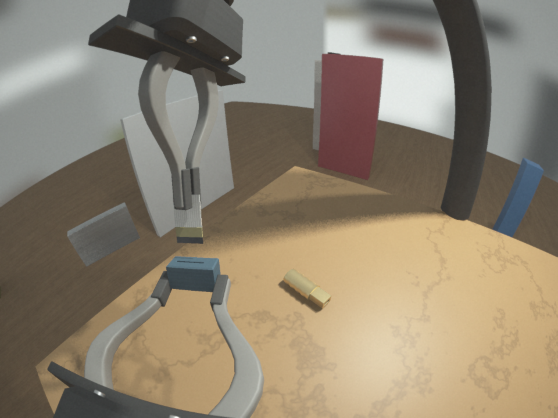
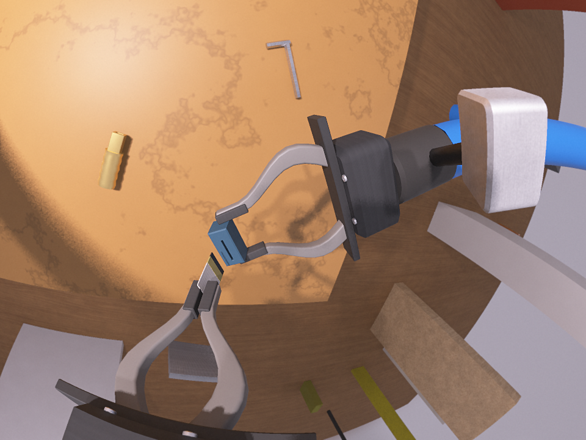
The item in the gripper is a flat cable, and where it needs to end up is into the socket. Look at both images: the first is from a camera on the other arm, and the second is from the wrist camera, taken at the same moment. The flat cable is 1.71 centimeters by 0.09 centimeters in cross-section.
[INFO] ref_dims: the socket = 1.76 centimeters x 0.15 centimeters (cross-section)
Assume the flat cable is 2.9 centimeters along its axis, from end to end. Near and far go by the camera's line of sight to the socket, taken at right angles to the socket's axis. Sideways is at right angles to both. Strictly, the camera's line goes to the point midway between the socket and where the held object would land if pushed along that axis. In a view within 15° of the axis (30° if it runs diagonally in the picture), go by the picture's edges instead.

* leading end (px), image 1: [190, 243]
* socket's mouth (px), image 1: [189, 261]
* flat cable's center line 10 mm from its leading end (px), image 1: [188, 227]
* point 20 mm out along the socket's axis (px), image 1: [185, 230]
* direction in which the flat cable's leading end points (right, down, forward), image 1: [0.00, 0.98, 0.20]
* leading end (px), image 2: [217, 262]
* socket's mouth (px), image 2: [227, 250]
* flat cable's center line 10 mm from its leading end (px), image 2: [213, 272]
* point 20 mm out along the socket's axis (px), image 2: [220, 270]
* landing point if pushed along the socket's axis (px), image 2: [221, 252]
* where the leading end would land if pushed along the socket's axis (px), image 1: [192, 258]

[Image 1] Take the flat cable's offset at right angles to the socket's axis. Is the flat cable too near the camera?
No

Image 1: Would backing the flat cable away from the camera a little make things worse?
Yes

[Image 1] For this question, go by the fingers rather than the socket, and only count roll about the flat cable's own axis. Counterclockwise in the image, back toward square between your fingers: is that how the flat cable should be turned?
No

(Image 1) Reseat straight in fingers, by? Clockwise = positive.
+16°

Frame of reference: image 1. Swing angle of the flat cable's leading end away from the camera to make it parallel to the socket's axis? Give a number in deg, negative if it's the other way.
+3
